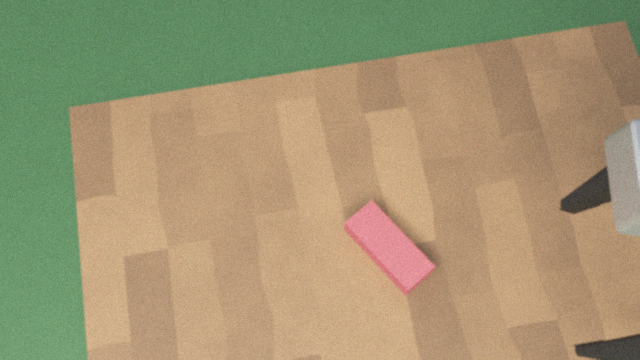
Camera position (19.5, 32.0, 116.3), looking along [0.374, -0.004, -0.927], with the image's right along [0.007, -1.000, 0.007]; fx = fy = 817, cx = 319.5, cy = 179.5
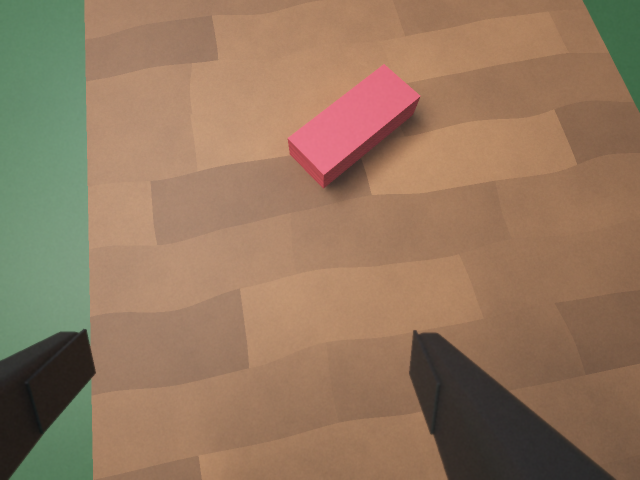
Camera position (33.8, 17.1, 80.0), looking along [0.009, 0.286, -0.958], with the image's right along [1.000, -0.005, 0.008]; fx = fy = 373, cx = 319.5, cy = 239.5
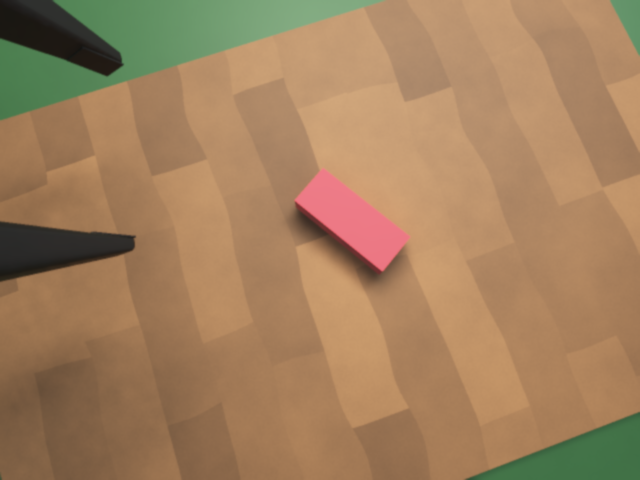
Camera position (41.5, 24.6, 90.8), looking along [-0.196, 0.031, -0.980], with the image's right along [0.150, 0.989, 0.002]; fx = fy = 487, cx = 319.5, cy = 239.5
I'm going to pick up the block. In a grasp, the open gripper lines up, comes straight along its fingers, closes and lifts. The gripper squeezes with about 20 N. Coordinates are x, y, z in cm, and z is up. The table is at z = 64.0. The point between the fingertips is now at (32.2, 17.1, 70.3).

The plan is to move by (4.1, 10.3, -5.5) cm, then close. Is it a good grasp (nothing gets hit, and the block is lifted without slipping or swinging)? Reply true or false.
true

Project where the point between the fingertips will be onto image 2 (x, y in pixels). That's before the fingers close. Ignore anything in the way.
(367, 123)

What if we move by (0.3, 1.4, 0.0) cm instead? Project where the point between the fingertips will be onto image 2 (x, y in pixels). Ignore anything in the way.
(264, 296)

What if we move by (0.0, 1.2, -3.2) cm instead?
(269, 314)

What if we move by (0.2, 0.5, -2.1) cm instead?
(269, 333)

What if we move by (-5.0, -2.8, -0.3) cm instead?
(36, 476)

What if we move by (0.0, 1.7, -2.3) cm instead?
(266, 296)

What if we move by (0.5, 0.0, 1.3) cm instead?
(262, 351)

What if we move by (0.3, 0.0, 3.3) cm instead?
(236, 351)

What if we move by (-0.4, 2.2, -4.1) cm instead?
(263, 290)
